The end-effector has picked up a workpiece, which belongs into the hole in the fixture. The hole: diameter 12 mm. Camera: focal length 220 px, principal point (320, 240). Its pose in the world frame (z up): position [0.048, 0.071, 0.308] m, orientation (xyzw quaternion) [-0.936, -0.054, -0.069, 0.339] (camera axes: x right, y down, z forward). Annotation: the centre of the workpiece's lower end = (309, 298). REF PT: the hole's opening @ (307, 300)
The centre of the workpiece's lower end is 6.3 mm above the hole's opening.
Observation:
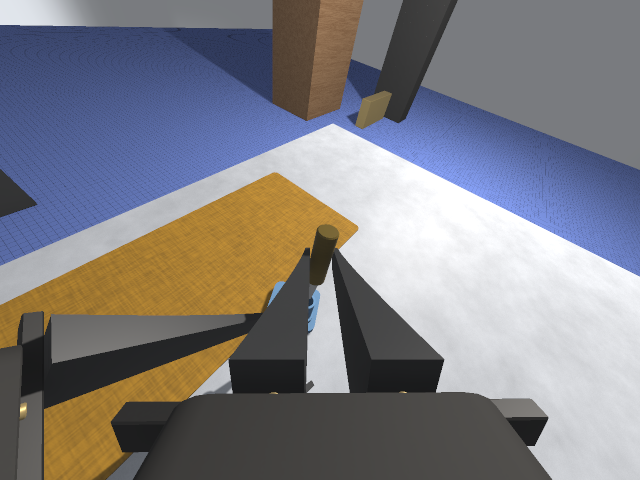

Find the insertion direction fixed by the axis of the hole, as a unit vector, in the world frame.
[0.00, 0.00, -1.00]

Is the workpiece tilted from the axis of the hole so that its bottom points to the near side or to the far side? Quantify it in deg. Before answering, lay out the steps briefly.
Bottom at (309, 298)
50 mm back along its center line: (318, 266)
If it were straight, that would be at (317, 272)
The difference has a component of 6.6 px to the far side
At about 1.01 px/mm, that's 6.6 / 1.01 = 6.5 mm
Its top leans asin(6.5 / 50) = 7° that way, so its bottom points to the near side
Answer: near side, 7 degrees

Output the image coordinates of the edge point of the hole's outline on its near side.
(306, 306)

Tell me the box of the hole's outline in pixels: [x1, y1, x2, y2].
[301, 295, 313, 306]

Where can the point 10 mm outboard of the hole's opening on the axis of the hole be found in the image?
(308, 296)

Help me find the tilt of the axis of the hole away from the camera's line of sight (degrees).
25 degrees
